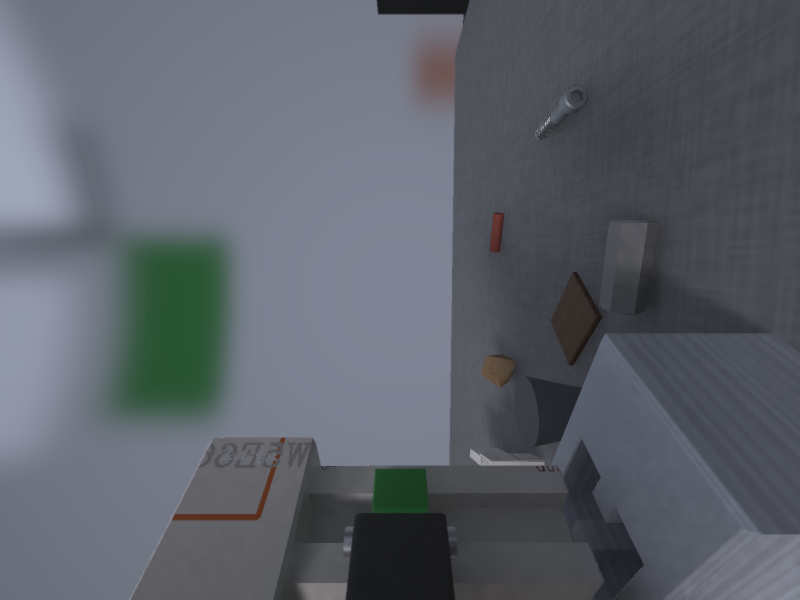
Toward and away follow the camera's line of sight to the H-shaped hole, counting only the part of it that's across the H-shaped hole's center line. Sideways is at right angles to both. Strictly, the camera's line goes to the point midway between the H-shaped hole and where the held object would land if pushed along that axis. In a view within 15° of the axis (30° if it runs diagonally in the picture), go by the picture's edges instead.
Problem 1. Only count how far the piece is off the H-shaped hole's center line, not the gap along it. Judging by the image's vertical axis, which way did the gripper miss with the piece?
Down
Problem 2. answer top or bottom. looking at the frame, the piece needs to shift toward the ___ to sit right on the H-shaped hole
top
